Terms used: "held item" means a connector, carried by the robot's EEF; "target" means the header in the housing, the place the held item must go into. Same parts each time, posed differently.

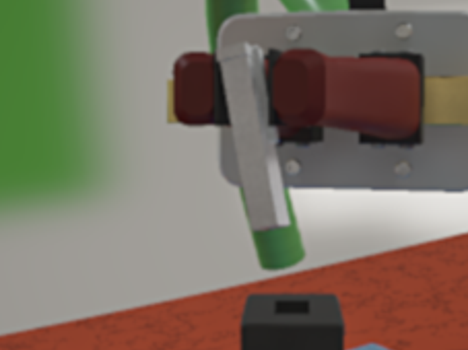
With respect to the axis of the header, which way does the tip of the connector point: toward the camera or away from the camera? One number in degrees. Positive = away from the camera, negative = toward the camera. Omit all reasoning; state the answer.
-12
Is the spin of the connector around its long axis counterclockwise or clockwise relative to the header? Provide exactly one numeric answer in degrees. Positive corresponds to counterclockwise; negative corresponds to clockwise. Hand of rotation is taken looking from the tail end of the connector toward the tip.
-13
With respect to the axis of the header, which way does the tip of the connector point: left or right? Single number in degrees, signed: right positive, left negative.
10
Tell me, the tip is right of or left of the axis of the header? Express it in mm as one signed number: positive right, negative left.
-3
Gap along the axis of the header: 11 mm

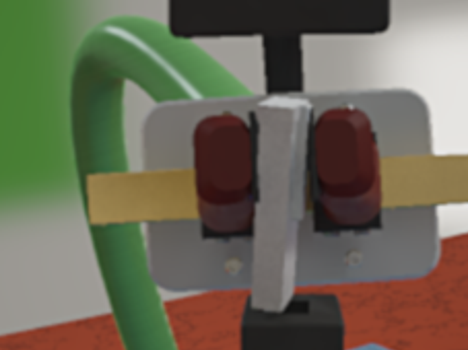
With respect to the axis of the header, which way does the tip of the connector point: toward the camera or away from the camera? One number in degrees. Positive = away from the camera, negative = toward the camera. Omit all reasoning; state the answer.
9
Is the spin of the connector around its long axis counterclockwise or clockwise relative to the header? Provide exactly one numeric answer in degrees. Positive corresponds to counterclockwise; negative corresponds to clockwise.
-14
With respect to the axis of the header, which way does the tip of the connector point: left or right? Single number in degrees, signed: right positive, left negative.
-3
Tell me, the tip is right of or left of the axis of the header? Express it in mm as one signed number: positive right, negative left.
-3
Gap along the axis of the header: 1 mm

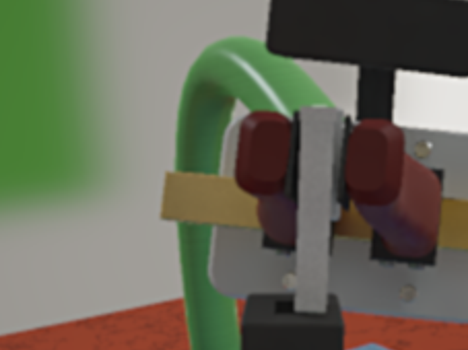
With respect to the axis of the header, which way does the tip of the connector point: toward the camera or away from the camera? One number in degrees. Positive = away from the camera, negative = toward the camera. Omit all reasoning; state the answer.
1
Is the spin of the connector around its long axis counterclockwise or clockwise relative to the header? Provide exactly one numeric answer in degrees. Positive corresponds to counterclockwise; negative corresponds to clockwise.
-1
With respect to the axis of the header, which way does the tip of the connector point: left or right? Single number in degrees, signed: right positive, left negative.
-2
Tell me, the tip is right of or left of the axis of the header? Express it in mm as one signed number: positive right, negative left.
3
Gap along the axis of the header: 0 mm
